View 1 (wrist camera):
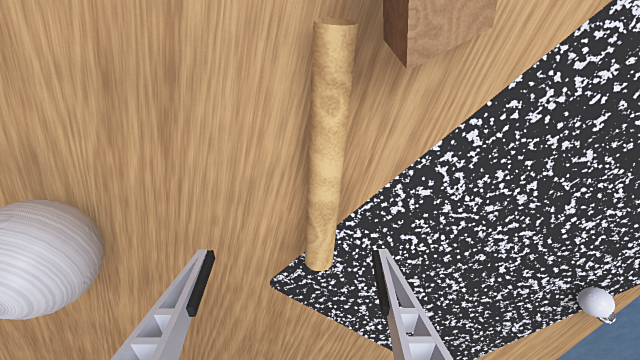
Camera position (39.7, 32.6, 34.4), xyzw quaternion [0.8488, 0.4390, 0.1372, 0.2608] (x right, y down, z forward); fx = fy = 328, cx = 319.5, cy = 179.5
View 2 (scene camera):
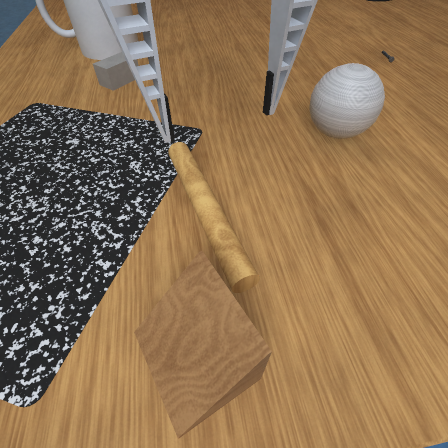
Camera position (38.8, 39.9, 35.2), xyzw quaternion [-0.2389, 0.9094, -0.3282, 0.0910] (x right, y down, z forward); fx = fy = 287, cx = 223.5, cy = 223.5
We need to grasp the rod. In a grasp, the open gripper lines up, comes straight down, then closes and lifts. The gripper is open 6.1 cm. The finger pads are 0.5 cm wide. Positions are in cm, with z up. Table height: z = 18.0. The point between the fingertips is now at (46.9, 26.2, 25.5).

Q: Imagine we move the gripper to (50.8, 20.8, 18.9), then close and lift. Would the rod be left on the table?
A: Yes.

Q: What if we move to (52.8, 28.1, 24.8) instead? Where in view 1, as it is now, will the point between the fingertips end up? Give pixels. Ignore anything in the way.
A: (402, 298)
